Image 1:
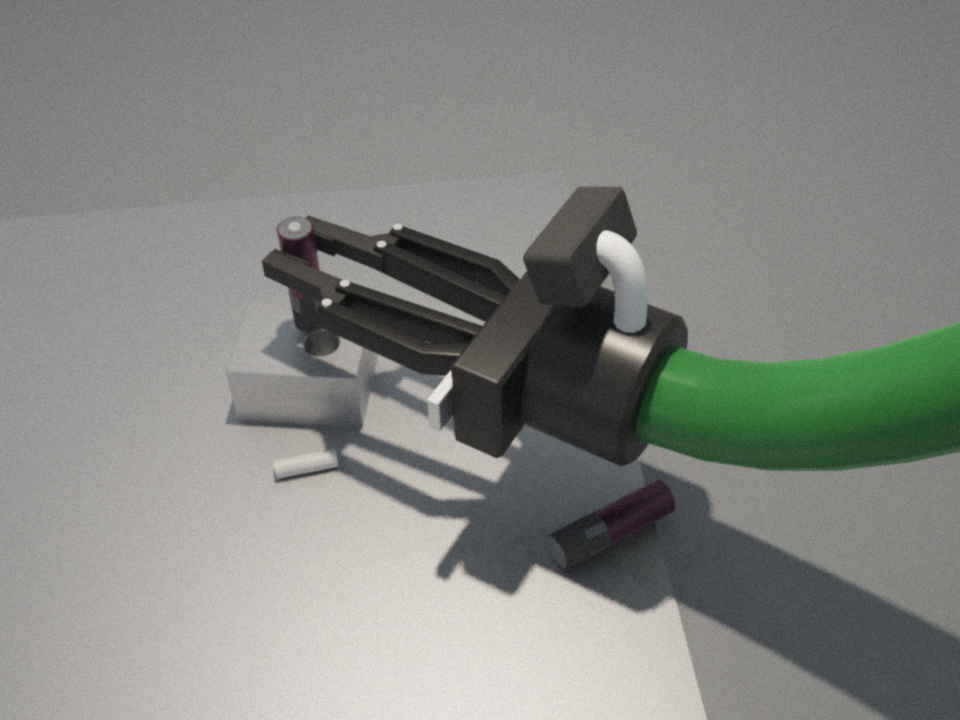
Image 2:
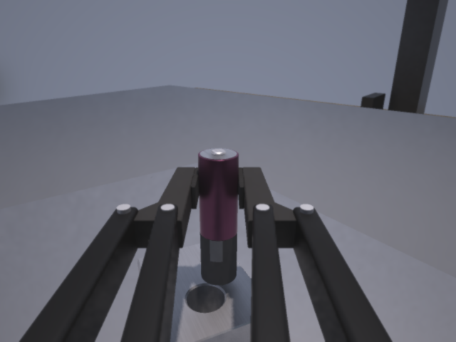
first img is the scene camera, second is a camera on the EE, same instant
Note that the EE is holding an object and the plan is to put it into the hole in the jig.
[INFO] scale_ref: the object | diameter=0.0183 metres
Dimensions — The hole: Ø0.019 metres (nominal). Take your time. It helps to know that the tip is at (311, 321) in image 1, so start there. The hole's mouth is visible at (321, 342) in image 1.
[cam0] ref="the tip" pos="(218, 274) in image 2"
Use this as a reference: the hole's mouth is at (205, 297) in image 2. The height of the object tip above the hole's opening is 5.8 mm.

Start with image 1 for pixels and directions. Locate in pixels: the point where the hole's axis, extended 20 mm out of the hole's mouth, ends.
(317, 315)
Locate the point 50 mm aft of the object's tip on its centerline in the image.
(298, 250)
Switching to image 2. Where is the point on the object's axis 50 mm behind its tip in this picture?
(218, 184)
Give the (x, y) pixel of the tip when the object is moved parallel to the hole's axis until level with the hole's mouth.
(219, 283)
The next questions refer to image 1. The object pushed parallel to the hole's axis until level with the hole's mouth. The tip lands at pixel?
(312, 328)
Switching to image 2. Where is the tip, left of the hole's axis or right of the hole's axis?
right
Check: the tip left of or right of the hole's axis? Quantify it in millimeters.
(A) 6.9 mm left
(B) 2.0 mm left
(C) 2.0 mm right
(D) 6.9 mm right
D
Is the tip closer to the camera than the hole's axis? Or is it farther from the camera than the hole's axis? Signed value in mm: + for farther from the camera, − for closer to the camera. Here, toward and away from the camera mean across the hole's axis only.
+9.7
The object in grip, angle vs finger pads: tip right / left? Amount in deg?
0°
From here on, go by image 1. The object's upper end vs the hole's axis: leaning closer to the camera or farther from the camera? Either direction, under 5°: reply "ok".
ok
